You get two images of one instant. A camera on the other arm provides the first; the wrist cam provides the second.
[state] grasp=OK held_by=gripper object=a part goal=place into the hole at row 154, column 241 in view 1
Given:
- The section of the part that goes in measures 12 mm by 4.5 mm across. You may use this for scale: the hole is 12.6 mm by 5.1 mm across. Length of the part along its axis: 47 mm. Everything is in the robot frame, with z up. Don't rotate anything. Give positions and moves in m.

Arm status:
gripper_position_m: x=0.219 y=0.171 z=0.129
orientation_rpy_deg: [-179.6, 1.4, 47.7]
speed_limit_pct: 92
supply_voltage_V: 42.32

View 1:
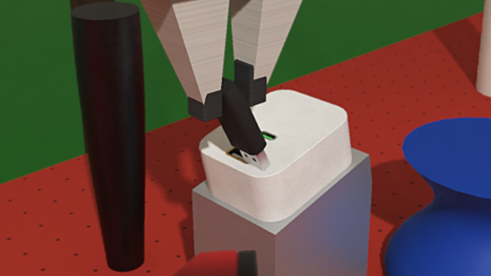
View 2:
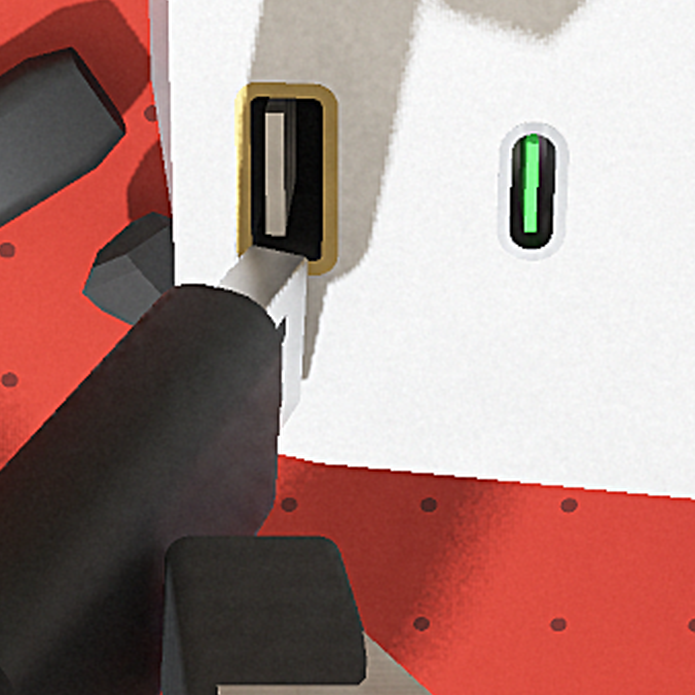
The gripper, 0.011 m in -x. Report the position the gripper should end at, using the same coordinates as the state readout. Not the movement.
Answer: x=0.208 y=0.171 z=0.129
